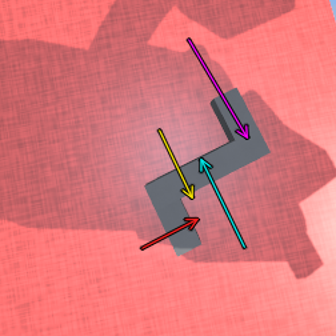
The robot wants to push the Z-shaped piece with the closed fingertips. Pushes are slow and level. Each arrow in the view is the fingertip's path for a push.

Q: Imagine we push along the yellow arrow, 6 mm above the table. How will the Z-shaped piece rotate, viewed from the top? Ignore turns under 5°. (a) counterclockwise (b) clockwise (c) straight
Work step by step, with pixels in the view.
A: The push goes from (159, 130) to (192, 197).
In the view, it goes mostly down.
The center of mass is at (206, 168).
The push's line passes left of the center of mass.
Pushing down, left of the center of mass, turns it counterclockwise.
Answer: a
